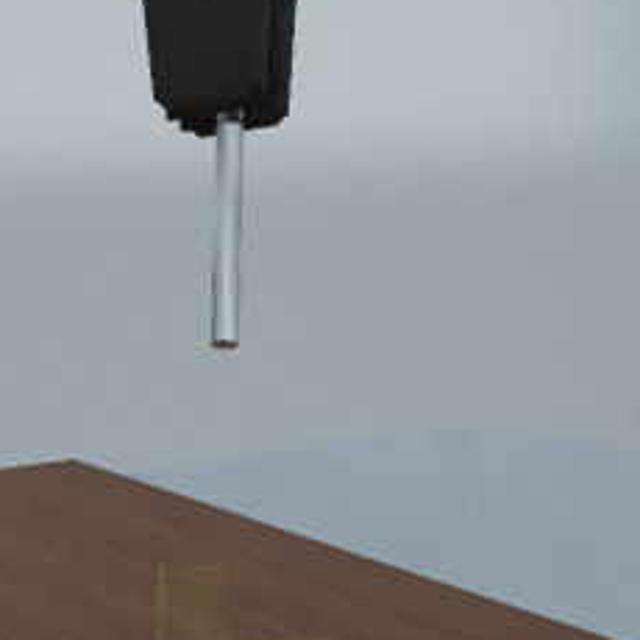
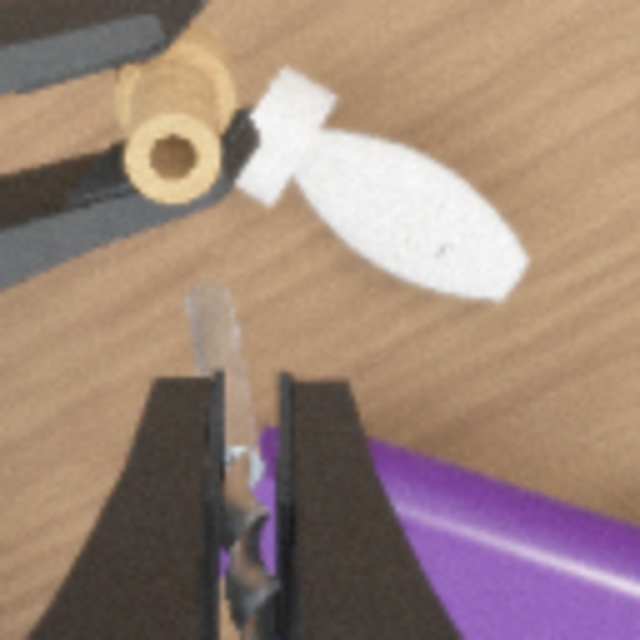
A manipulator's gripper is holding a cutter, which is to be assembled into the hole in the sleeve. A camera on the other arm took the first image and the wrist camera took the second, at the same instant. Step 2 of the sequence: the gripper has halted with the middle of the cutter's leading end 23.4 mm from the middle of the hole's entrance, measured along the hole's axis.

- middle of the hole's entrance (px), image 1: (195, 565)
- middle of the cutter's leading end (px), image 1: (224, 346)
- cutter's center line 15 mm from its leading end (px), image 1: (227, 214)
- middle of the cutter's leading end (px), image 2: (208, 298)
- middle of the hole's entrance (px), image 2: (173, 158)
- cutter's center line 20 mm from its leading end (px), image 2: (229, 429)
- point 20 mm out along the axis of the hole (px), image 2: (171, 250)
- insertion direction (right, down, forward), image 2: [-0.04, -0.21, 0.98]
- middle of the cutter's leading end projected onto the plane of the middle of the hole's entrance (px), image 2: (206, 184)
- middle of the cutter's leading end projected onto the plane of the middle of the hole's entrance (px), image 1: (224, 565)
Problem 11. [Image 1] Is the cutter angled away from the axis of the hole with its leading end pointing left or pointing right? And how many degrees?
1.5° left
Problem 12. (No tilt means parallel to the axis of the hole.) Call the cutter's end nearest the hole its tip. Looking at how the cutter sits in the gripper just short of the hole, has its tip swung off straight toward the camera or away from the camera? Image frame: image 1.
Its tip has swung 2.7° toward the camera.
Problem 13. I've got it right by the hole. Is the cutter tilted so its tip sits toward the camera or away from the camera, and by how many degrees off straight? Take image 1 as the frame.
Tip toward the camera, 2.7°
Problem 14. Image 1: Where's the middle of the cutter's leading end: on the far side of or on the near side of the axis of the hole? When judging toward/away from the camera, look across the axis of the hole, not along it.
far side
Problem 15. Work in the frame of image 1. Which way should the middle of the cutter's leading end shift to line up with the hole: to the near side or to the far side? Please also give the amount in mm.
1.6 mm to the near side
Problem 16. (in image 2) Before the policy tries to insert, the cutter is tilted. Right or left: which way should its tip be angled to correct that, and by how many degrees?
Right, 3.0 degrees
